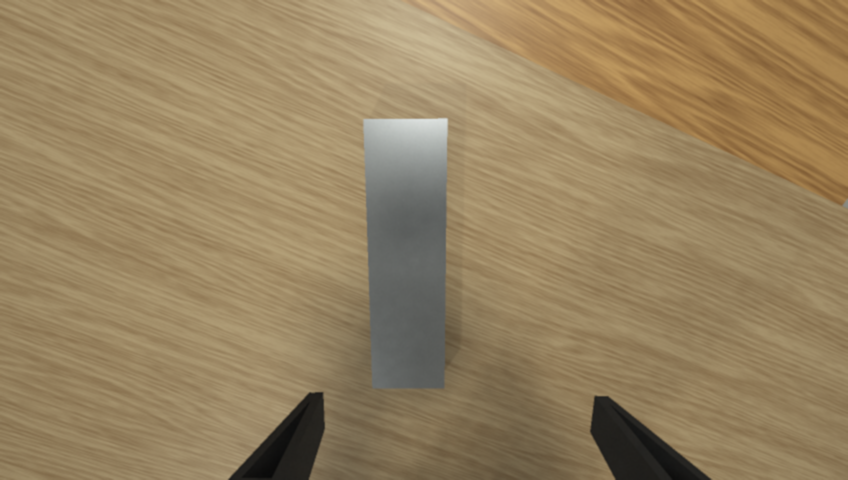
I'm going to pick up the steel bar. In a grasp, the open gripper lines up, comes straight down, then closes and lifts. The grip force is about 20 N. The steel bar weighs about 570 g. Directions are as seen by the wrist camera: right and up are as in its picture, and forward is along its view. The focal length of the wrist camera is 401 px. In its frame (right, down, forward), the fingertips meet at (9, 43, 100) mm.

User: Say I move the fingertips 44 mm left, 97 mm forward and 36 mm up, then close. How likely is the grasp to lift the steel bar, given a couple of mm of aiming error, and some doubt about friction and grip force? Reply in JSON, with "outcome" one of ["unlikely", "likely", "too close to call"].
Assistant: {"outcome": "unlikely"}

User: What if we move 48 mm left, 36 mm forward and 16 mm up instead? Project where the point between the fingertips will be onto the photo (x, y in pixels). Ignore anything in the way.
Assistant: (308, 321)

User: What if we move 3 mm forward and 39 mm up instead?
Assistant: (457, 257)

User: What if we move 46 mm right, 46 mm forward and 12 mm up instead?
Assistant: (575, 325)

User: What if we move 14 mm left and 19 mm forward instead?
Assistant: (406, 385)
